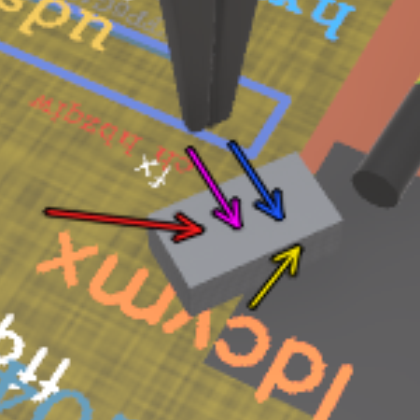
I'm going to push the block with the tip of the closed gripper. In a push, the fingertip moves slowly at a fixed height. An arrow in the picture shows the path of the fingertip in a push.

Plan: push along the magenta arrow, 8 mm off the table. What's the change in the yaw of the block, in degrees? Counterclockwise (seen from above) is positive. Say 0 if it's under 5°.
0
